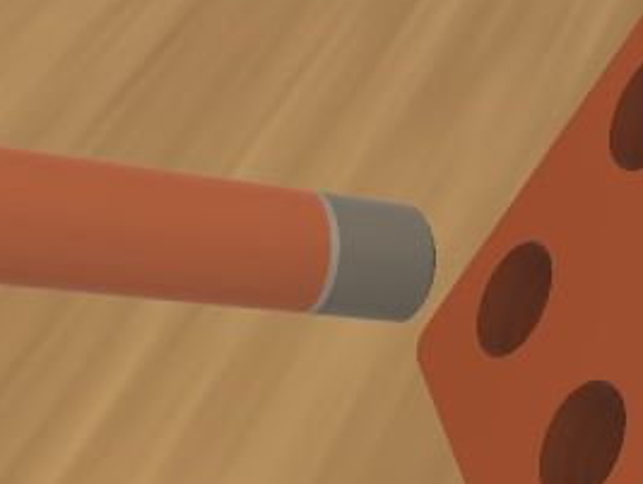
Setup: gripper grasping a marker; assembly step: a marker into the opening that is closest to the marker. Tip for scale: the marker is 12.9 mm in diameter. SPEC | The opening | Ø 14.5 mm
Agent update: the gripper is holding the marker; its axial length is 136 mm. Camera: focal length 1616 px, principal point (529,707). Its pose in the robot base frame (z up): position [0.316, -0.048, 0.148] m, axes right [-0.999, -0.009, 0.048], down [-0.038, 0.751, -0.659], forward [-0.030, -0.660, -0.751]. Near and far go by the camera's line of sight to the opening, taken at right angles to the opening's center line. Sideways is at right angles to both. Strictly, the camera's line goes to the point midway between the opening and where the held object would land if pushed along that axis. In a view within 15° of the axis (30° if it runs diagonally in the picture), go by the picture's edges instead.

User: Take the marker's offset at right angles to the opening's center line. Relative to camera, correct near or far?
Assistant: Far

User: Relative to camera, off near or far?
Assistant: Near

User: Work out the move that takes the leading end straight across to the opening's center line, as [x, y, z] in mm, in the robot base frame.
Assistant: [0.9, -3.2, 0.0]

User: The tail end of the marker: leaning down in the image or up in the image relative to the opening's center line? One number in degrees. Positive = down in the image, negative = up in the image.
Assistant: 15

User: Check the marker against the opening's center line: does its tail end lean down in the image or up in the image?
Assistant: Down

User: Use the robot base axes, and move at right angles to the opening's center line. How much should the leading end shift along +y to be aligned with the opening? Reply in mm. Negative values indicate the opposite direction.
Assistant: -3

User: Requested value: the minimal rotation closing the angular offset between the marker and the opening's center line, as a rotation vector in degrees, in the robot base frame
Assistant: [9, -10, -9]

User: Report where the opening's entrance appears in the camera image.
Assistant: (513,299)

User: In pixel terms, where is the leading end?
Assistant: (410,264)

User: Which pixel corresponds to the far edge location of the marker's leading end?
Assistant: (386,254)

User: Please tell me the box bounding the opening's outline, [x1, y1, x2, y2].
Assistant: [476, 241, 552, 357]

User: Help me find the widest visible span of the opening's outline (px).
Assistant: 124 px

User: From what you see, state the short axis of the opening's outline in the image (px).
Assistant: 62 px

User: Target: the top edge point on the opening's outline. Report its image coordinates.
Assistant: (538,242)

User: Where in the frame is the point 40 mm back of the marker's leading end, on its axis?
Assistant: (61,223)

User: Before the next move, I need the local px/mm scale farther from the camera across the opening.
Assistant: 4.3

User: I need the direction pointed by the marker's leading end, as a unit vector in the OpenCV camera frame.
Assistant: [0.81, -0.06, 0.58]

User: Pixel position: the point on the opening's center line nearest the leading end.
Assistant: (403,248)

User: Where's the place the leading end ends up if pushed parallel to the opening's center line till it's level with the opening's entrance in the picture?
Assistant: (520,315)
